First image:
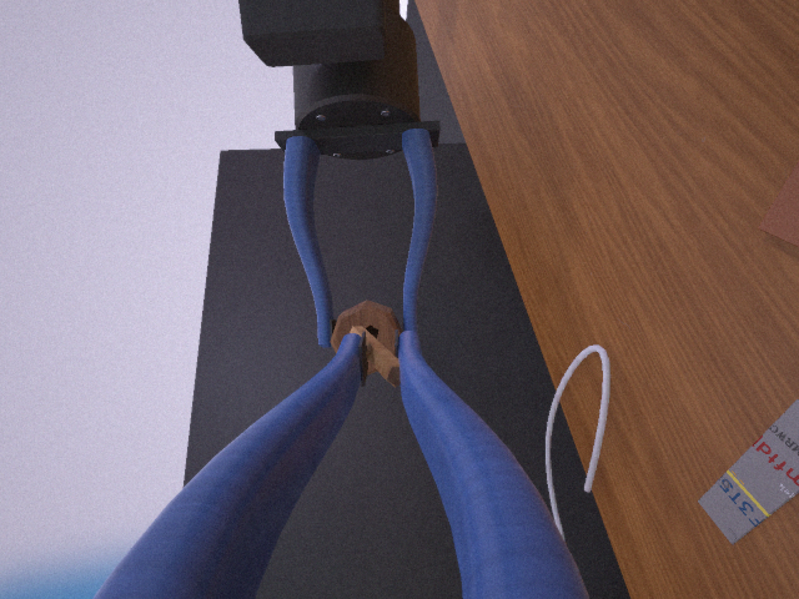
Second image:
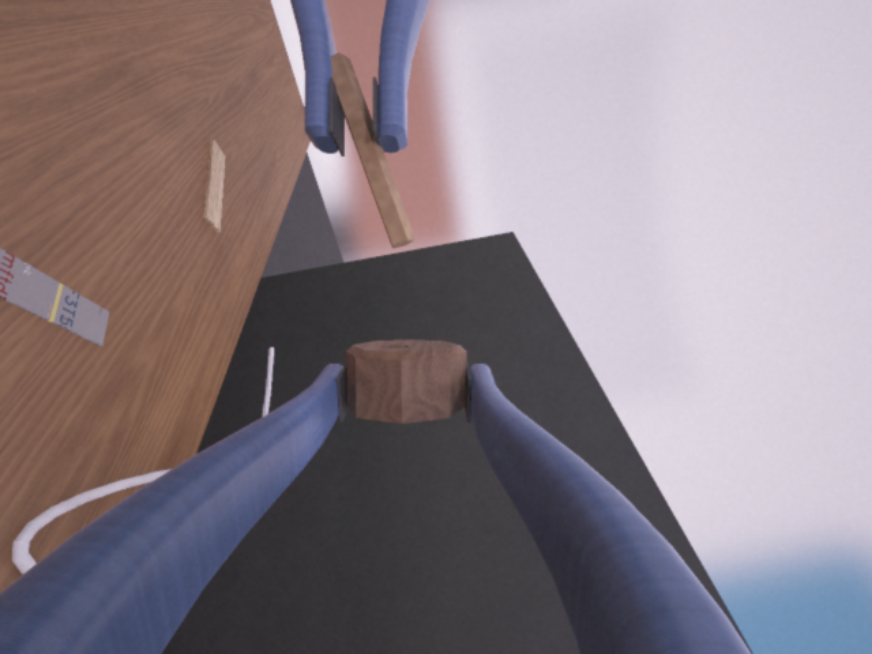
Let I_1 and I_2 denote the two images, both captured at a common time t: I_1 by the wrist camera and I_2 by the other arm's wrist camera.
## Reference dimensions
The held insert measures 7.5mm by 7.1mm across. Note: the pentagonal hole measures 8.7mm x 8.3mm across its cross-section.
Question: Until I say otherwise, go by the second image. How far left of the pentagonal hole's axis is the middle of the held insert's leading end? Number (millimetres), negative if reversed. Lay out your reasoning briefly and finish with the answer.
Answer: Leading end at (403, 244), pentagonal hole at (396, 346)
Gap along the axis ≈ 30.8 mm
Pushed straight in, it lands at (403, 349)
Its miss has a component of 7.6 px right
Scale that way ≈ 3.29 px/mm
Offset = 7.6 / 3.29 = 2.3 mm
=> -2.3
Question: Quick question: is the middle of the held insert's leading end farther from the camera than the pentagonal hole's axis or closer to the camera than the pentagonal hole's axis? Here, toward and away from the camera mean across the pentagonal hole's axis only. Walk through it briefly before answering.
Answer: The second image: leading end at (403, 244), pentagonal hole at (396, 346)
The first image: leading end at (356, 333), pentagonal hole at (370, 333)
Let g be the gap along the axis, d the offset away from the second image's camera, and s the offset to the right in the second image
s ≈ 2.3 mm
In the second image it looks 29.7 mm out along the axis: 0.99 g + 0.12 d = 29.7
In the first image it looks 2.4 mm out along the axis: 0.23 g + 0.82 d + 0.53 s = 2.4
Solving: g = 30.9 mm, d = -7.2 mm
=> closer
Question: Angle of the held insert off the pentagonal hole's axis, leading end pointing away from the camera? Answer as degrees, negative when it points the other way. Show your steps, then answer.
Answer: If it were straight, the held insert would be seen about 97° from end-on
It's seen about 101° from end-on
Its back end leans 101 - 97 = 4° farther from the camera, so its leading end points closer to the camera
=> -4
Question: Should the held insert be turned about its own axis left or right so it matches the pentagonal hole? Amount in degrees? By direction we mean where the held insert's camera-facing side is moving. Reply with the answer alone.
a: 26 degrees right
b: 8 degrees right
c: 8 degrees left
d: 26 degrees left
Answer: d
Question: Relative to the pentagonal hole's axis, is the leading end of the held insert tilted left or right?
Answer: right
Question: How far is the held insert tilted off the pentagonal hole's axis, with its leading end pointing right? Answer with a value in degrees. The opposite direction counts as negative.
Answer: 20
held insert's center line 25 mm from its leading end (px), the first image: (371, 348)
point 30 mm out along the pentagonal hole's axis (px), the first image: (364, 347)
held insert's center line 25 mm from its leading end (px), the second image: (373, 163)
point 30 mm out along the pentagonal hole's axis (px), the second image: (395, 249)
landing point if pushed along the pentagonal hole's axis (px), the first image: (364, 320)
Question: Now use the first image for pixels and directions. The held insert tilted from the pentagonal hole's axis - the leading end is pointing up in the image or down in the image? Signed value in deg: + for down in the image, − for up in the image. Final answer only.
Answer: -2
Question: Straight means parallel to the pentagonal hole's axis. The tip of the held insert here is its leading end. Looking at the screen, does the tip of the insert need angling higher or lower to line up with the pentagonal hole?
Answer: Lower
